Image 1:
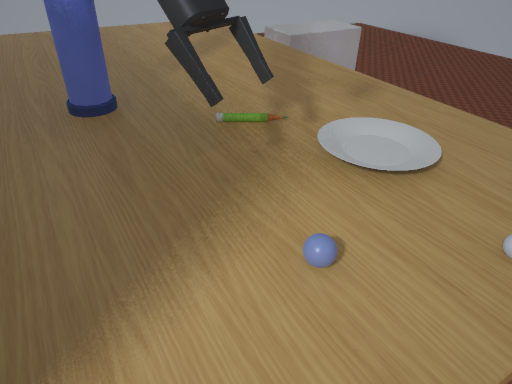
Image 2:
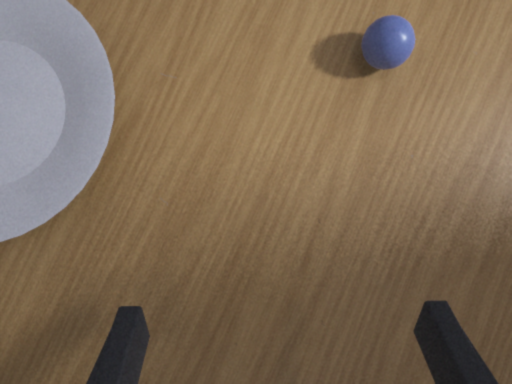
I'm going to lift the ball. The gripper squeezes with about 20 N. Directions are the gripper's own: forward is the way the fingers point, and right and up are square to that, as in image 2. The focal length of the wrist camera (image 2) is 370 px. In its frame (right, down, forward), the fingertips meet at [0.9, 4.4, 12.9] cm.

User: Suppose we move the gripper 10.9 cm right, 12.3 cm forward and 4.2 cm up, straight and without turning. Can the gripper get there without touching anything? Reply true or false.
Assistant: true

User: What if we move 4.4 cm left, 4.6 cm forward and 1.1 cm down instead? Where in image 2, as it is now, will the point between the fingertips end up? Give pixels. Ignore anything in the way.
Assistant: [179, 251]

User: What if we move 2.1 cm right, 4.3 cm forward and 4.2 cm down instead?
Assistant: [314, 298]
